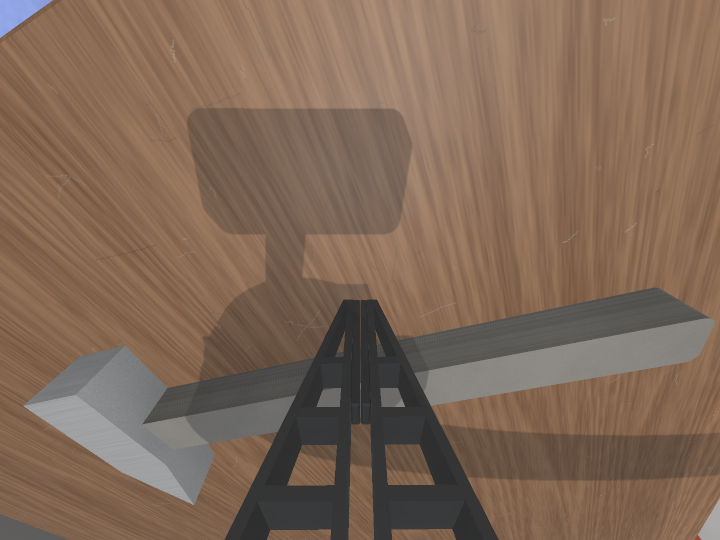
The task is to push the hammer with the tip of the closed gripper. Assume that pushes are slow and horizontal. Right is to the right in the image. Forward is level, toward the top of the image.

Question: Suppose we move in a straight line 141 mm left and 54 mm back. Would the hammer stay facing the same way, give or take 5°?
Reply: No
